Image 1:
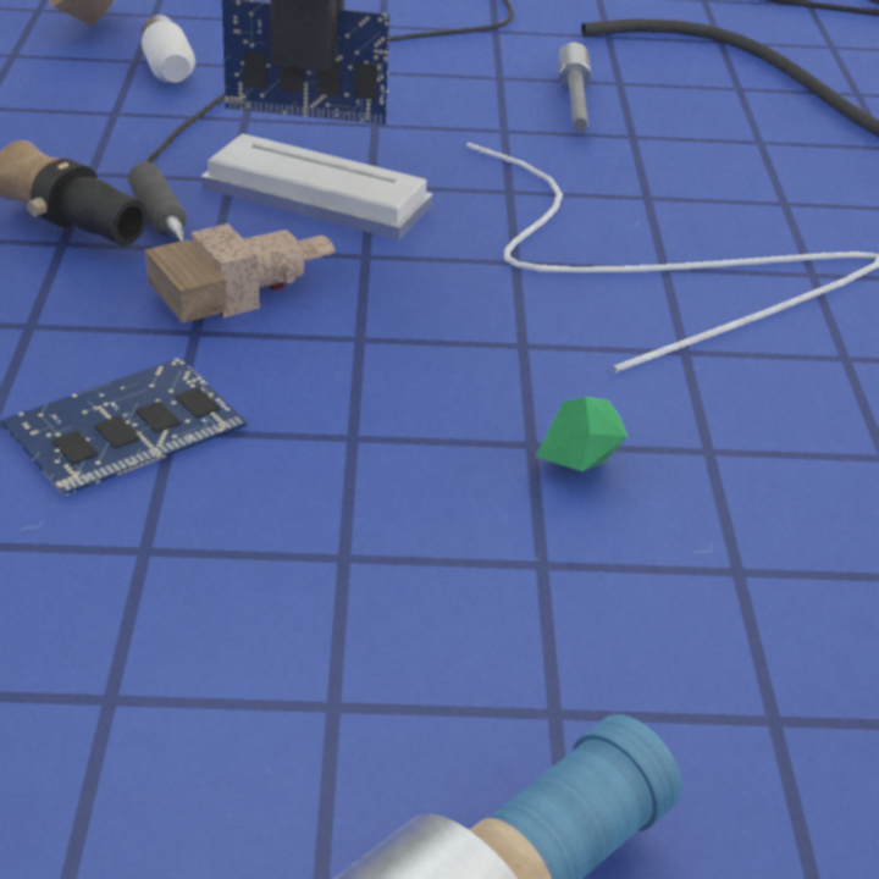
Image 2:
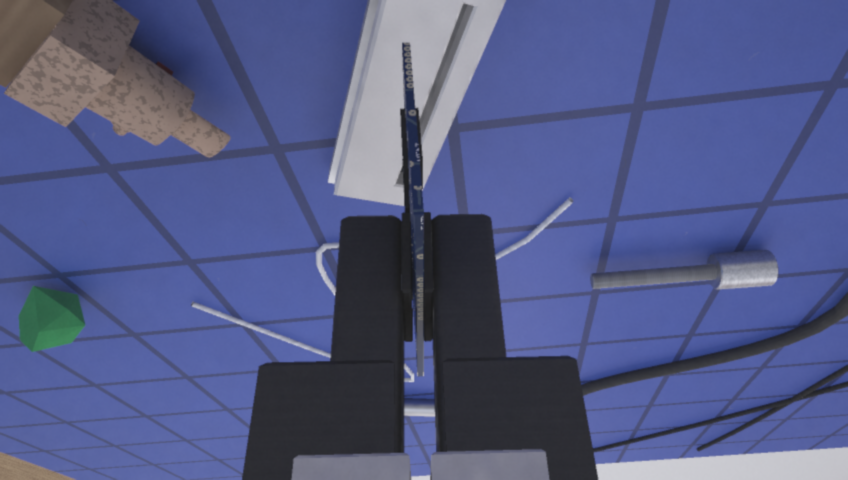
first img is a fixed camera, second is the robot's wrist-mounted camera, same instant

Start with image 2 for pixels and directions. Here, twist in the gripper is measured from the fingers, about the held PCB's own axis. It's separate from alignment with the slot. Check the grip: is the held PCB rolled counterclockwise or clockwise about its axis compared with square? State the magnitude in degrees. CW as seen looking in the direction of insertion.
0°
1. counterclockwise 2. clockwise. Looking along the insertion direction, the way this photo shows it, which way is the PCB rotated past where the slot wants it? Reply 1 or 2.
1
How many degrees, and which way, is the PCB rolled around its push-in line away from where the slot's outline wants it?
16° counterclockwise.
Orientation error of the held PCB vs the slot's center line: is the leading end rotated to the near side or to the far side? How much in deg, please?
0°
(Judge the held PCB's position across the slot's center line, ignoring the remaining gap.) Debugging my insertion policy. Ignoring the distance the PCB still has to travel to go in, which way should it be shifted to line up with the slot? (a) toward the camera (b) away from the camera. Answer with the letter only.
b
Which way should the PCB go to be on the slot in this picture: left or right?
right
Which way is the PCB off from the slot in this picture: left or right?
left
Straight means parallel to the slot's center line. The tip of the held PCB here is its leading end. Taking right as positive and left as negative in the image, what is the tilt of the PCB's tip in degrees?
-2°
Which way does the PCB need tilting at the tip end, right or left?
Right
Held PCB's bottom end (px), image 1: (305, 116)
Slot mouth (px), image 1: (321, 162)
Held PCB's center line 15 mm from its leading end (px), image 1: (305, 78)
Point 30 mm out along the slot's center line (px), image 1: (321, 90)
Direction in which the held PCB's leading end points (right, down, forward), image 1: [-0.05, 0.82, 0.58]
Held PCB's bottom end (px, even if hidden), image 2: (409, 155)
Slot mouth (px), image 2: (428, 110)
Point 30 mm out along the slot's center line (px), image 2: (432, 196)
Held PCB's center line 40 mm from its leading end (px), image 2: (419, 303)
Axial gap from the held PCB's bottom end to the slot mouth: 21.5 mm
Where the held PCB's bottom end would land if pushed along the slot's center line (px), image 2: (408, 95)
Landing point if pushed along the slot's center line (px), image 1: (305, 167)
